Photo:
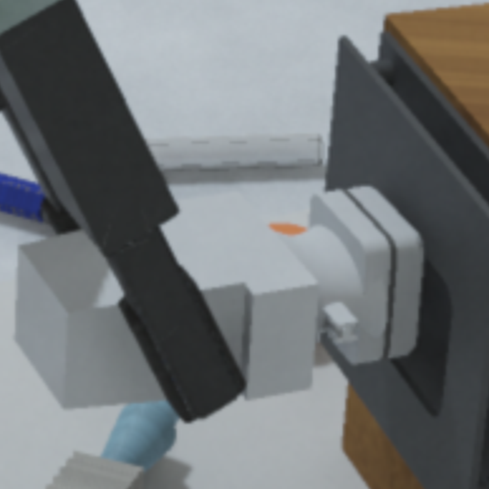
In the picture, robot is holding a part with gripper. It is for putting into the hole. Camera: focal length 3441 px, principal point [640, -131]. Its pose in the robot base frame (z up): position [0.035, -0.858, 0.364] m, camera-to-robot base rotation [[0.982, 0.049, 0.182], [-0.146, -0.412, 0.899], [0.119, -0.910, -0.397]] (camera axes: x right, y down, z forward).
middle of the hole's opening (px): [416, 321]
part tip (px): [392, 268]
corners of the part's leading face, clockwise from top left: [370, 183], [424, 240], [414, 355], [361, 295]
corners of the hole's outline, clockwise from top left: [393, 216], [454, 293], [439, 428], [380, 347]
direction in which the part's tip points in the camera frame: [0.87, -0.09, 0.48]
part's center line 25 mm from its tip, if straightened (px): [255, 288]
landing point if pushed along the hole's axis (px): [400, 267]

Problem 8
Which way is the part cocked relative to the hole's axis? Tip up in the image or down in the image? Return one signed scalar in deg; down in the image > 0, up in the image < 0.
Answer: -1

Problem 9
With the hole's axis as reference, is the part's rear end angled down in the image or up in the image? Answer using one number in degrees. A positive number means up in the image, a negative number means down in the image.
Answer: -1

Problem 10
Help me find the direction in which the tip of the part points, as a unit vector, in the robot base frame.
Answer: [0.94, 0.34, 0.00]

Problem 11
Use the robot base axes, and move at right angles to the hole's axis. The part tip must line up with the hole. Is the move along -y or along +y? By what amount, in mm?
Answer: 7.9 mm -y

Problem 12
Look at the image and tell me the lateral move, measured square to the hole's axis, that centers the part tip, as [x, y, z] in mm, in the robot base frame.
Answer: [2.6, -7.9, -5.7]

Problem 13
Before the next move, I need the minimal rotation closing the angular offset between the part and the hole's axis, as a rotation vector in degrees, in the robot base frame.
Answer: [0, 0, -2]

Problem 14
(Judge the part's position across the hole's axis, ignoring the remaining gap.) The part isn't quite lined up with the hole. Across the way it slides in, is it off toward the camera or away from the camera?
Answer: away

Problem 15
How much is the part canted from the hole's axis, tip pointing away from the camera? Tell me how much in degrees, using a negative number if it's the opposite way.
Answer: 2
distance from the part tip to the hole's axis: 10.1 mm
